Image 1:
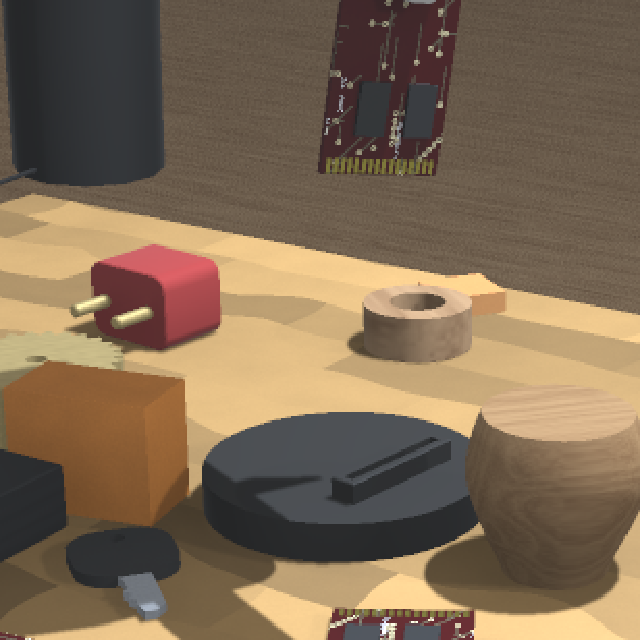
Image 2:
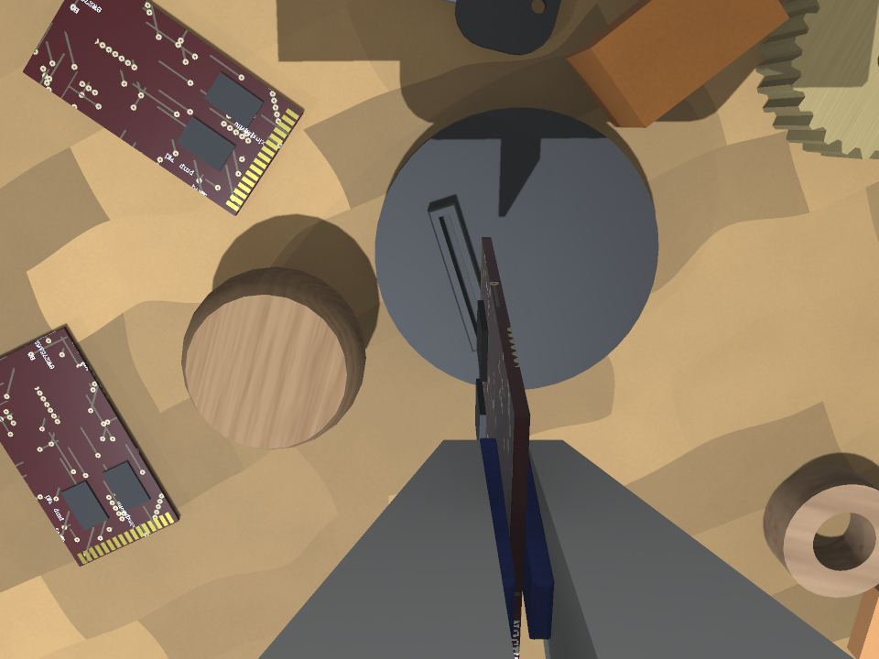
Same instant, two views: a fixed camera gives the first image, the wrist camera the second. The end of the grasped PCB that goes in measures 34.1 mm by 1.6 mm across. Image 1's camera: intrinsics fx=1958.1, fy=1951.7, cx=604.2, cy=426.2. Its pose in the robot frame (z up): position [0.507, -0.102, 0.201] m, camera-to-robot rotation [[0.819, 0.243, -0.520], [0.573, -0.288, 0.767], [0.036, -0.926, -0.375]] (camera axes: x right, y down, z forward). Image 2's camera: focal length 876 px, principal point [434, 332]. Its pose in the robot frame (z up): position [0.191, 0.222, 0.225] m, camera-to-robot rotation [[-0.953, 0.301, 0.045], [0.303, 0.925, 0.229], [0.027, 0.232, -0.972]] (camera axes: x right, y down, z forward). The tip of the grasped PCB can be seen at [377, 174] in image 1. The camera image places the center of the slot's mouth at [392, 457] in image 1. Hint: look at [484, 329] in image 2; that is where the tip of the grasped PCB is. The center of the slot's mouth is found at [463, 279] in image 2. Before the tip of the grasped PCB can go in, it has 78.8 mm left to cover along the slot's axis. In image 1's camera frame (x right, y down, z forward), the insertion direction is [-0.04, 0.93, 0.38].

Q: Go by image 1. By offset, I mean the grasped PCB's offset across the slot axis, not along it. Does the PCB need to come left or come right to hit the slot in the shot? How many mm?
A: Right, 3.5 mm
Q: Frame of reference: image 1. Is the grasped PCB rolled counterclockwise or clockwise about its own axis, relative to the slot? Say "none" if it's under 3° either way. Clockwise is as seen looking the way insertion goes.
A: Clockwise
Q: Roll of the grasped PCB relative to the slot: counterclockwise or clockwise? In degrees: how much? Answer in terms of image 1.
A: Clockwise, 18°
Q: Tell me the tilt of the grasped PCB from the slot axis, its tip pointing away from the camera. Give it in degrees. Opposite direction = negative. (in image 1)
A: -3
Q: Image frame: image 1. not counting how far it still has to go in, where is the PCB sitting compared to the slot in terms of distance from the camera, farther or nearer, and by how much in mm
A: nearer, 3.5 mm
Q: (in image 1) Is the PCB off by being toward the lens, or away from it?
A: Toward the lens, 3.5 mm.
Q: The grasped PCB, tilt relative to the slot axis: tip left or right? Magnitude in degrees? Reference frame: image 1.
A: Left, 8°
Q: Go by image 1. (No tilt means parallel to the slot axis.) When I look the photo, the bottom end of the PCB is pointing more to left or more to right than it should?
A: left
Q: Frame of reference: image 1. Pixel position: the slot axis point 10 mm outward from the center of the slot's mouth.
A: [392, 423]
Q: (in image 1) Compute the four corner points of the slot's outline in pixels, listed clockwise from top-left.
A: [344, 476], [431, 436], [439, 439], [352, 479]
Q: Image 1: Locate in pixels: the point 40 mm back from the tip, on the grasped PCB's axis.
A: [399, 14]
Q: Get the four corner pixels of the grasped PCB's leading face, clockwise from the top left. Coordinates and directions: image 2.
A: [481, 236], [490, 236], [486, 415], [477, 415]
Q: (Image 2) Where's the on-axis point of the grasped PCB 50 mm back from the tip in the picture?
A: [505, 478]
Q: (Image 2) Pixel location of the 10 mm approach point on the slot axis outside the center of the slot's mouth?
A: [466, 286]
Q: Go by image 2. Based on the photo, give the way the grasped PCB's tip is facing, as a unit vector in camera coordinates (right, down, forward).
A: [0.00, -0.37, 0.93]
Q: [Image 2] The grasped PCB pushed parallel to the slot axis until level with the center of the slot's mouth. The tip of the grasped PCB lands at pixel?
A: [459, 261]
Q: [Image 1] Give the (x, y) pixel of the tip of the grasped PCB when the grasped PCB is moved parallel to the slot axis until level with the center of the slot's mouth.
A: [379, 462]
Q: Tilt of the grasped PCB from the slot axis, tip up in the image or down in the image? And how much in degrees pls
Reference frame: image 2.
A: Up, 8°
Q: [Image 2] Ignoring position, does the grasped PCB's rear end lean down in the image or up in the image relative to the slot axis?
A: Down
